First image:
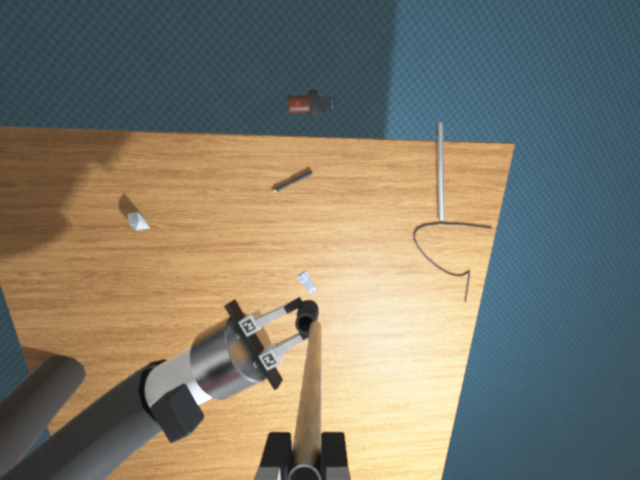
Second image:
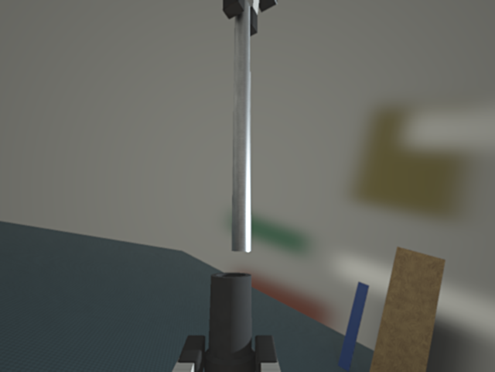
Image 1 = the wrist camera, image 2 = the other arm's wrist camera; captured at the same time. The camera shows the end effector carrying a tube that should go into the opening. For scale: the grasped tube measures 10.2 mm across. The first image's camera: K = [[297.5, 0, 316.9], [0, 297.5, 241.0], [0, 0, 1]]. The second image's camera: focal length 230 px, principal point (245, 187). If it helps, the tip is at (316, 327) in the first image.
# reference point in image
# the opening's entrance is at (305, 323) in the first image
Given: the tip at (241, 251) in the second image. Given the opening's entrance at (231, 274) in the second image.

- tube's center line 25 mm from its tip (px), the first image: (315, 336)
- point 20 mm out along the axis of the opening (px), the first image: (304, 330)
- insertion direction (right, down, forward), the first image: [0.02, 0.00, 1.00]
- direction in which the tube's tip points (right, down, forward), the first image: [0.02, 0.00, 1.00]
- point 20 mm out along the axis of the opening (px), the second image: (231, 232)
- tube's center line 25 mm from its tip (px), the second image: (241, 203)
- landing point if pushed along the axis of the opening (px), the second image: (241, 272)
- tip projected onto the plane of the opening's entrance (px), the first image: (316, 323)
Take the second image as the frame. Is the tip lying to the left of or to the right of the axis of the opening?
right
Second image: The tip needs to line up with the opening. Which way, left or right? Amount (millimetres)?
5 mm left
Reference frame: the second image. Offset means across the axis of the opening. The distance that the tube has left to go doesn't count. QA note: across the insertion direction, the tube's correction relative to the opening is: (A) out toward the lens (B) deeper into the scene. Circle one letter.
A
